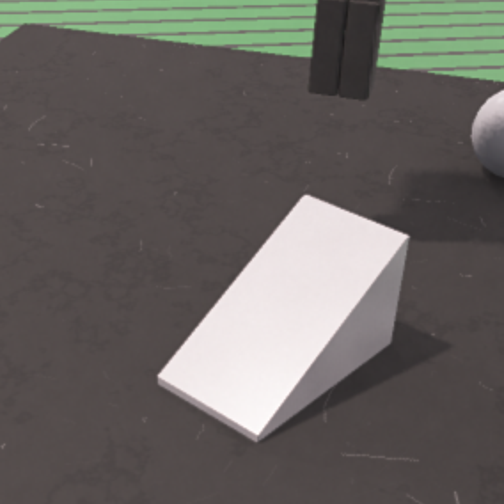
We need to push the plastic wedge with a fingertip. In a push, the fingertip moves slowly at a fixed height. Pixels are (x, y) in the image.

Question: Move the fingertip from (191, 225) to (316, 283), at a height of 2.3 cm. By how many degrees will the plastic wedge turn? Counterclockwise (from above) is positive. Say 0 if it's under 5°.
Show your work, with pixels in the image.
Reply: In the image, it goes mostly right.
The center of mass is at (301, 314). Projected to the push's height, it's at (303, 293).
The push's line passes above the center of mass.
Pushing right, above the center of mass, turns it clockwise.
Answer: -26
